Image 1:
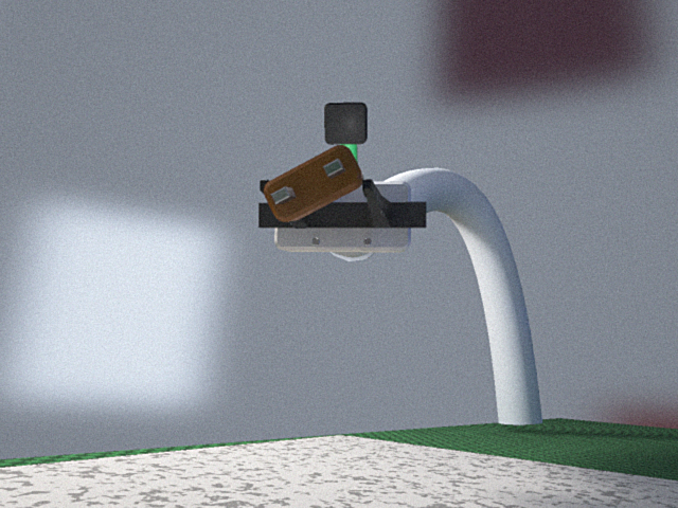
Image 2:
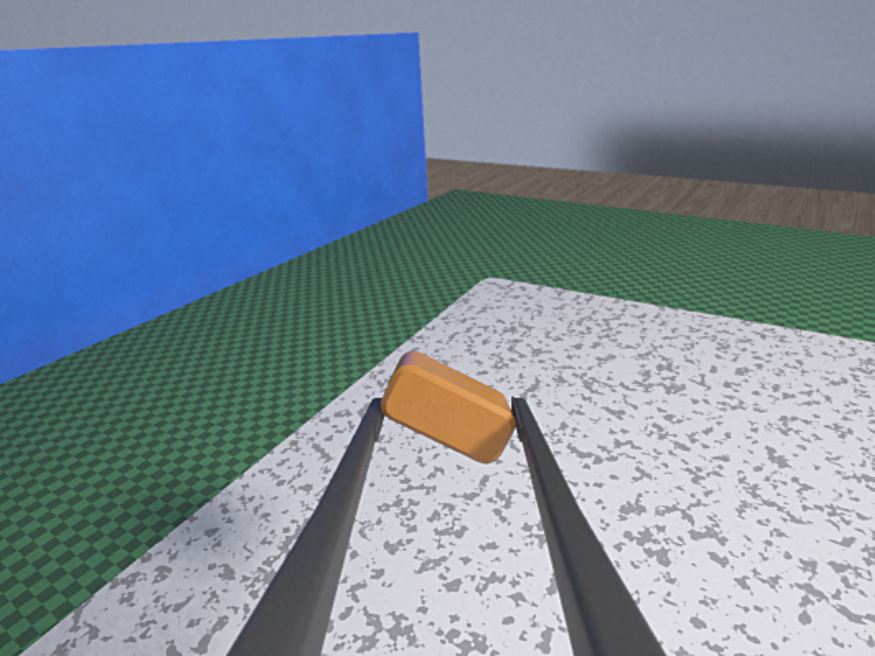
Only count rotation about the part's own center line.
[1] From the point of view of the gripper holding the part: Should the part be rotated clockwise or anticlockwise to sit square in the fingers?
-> Anticlockwise
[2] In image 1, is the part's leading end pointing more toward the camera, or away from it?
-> Toward
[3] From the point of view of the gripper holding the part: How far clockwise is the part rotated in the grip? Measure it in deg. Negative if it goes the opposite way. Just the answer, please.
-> 27
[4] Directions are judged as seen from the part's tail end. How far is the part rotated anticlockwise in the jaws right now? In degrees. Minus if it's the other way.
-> -27
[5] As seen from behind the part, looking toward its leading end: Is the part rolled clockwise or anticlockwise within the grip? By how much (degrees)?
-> Clockwise, 27°
